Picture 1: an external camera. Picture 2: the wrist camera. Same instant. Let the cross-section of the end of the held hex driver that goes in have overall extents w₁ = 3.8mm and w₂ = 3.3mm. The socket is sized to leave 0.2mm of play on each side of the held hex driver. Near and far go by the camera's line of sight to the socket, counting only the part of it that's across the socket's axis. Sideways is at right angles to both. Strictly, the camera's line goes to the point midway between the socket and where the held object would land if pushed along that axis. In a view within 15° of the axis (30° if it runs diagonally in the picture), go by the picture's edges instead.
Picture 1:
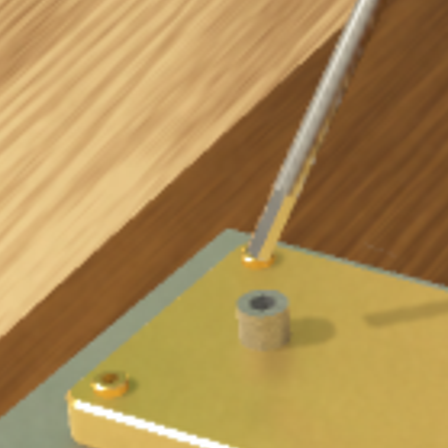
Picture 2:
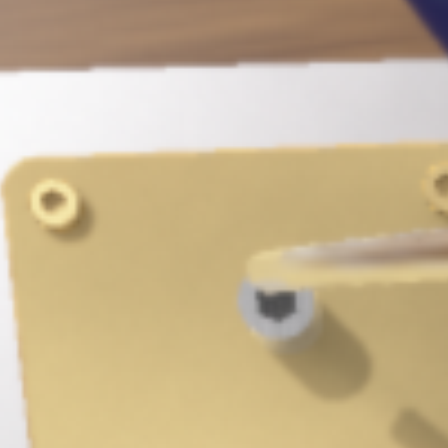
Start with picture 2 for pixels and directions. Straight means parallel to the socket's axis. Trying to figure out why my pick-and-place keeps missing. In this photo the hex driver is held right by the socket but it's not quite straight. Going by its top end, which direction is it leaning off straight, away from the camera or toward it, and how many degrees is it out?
Toward the camera, 26°
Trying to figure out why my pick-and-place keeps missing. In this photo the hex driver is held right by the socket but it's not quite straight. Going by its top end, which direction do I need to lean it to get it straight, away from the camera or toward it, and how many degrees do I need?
Away from the camera, 26°
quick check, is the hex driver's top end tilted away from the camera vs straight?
no
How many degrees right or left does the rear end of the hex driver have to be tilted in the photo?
17° left.
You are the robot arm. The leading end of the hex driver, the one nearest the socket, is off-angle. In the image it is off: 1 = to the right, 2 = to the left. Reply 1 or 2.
2
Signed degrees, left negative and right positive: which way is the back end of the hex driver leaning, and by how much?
+17°
